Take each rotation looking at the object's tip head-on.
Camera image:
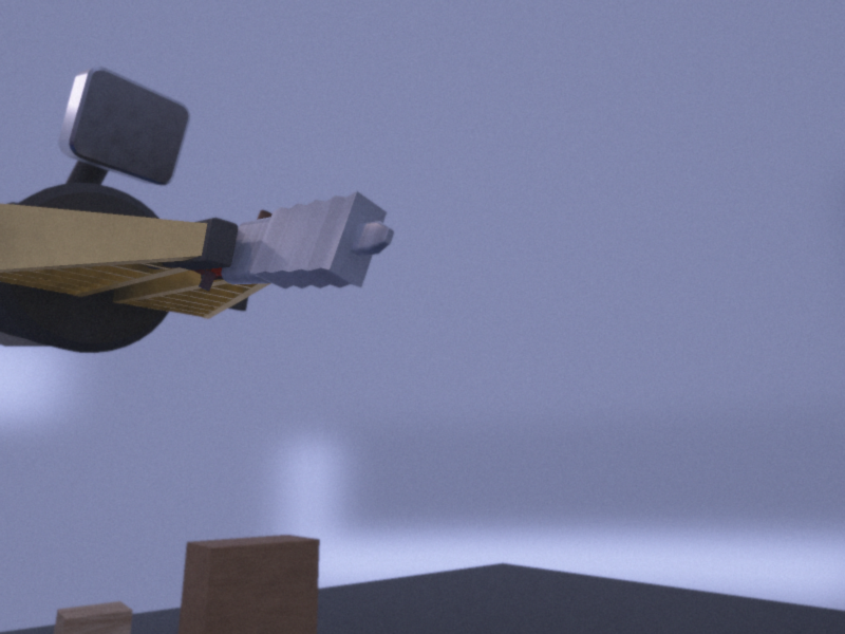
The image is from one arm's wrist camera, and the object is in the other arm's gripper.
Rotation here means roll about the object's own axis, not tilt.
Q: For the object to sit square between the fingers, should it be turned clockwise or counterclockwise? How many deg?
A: Counterclockwise, 12°
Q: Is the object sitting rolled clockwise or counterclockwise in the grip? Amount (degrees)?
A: Clockwise, 12°
